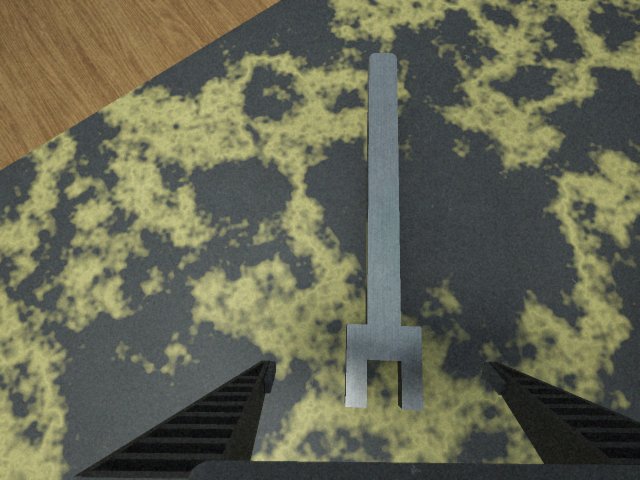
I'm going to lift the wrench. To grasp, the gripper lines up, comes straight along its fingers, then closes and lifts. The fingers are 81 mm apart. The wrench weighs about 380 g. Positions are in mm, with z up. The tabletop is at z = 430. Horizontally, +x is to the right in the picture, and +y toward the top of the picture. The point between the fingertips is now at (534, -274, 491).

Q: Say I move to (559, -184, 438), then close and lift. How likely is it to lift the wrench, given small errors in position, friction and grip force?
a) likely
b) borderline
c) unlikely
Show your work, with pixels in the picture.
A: Open fingertips: (335, 201) and (469, 200)
Their height above the table: 8 mm
Way in: clear.
The fingers overlap it by 5 mm from their tips.
Width at the pads: 18 mm
Once gripped, the pads press on it about 5° from head-on.
Weight: about 380 g
Center of mass: (382, 227)
The pads can hold that.
Answer: a

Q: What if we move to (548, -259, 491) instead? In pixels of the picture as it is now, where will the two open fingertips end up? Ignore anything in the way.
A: (313, 327) and (514, 327)

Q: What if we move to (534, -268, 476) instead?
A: (281, 349) and (465, 350)

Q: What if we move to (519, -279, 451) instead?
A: (259, 368) and (419, 369)

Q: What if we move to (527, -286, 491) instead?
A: (258, 399) and (468, 400)

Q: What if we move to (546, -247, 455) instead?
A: (311, 305) and (469, 305)

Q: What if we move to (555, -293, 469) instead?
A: (330, 406) and (515, 408)
